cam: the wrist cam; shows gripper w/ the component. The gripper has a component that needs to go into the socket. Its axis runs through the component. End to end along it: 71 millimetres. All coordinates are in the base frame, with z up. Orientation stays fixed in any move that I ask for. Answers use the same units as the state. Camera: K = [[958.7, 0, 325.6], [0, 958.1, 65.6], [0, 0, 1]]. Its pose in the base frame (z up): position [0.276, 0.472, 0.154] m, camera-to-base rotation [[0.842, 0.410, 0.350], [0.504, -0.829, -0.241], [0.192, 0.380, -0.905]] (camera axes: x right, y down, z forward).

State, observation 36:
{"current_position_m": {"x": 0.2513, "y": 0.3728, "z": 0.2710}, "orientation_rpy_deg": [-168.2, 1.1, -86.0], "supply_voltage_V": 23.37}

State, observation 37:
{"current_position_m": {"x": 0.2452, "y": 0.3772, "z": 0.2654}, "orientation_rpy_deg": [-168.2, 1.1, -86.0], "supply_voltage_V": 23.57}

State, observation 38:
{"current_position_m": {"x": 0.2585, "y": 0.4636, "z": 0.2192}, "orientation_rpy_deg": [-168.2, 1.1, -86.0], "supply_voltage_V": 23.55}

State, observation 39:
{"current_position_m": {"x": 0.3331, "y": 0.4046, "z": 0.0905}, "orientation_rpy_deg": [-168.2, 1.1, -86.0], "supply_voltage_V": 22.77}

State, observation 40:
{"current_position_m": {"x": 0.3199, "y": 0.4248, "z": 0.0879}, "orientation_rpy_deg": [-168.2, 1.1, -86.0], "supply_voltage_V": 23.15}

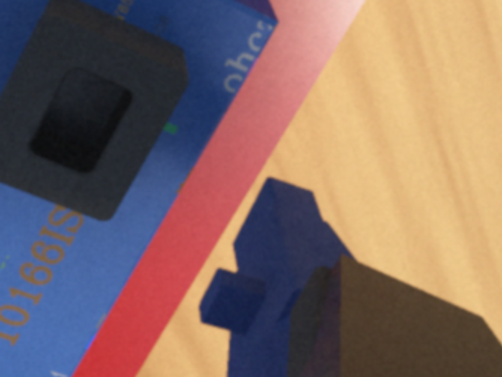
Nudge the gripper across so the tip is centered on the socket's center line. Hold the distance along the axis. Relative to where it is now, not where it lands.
{"x": -0.0258, "y": 0.0004, "z": 0.0000}
